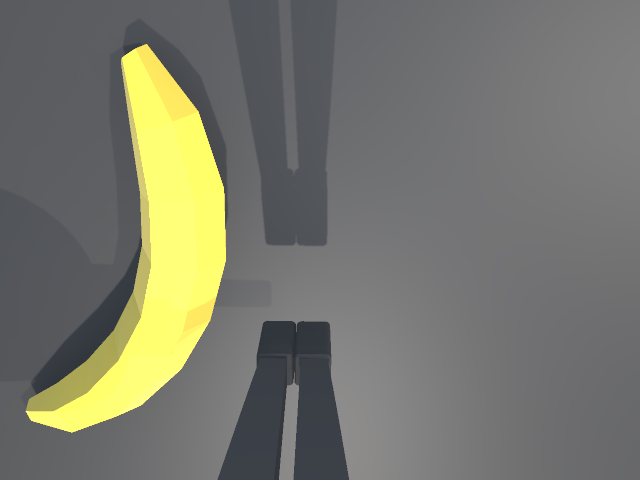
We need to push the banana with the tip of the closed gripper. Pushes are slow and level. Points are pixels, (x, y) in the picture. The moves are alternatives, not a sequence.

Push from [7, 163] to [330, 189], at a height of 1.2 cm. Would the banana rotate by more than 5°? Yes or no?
Yes

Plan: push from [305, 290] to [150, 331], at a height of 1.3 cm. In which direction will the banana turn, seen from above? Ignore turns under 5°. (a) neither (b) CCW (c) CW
c
